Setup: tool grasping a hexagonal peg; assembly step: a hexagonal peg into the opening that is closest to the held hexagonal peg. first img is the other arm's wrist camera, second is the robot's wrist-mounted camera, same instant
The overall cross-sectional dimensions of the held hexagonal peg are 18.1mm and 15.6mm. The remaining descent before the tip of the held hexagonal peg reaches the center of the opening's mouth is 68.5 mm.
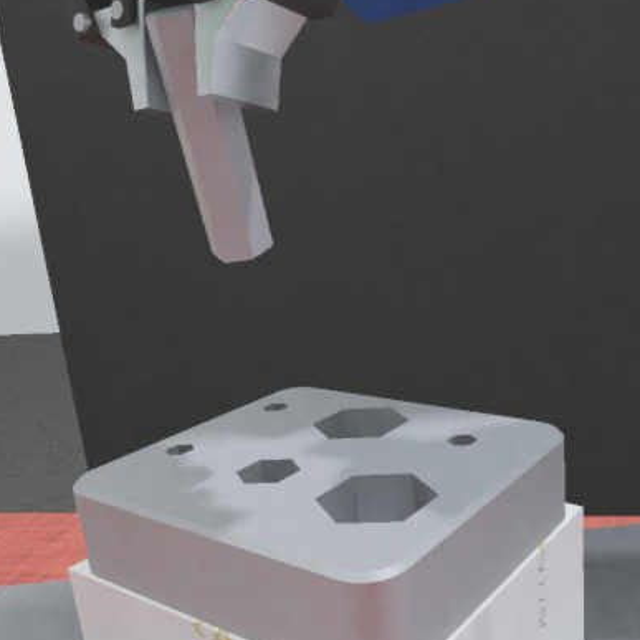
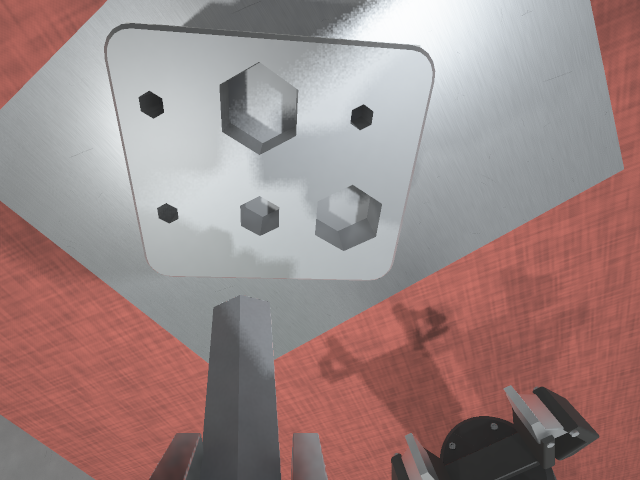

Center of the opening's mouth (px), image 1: [268, 470]
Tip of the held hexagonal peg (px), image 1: [243, 251]
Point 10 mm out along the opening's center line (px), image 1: [264, 441]
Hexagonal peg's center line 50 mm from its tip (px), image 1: [195, 71]
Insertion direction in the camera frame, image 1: [0.08, 0.96, 0.28]
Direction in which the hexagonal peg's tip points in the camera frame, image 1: [0.14, 0.84, 0.52]
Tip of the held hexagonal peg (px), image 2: [243, 310]
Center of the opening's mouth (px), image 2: [259, 216]
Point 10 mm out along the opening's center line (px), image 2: [258, 226]
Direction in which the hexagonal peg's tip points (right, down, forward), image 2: [-0.13, -0.69, 0.71]
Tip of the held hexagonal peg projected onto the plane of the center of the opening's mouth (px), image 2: [259, 213]
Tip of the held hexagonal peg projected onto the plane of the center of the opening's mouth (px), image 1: [272, 468]
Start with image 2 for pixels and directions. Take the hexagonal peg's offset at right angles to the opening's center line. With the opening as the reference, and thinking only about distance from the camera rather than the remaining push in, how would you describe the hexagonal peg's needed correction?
Further from the camera
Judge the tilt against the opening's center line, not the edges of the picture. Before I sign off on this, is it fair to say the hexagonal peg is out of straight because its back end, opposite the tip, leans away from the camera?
Yes
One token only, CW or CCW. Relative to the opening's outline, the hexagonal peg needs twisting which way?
CW
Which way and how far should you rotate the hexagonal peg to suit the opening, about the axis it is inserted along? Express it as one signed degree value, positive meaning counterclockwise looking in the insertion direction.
-3°
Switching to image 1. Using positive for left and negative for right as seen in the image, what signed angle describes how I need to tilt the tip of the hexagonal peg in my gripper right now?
7°
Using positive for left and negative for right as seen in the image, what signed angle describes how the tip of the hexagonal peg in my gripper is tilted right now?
-7°
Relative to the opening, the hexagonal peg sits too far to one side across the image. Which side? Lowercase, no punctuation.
right
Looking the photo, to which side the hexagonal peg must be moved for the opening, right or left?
Left
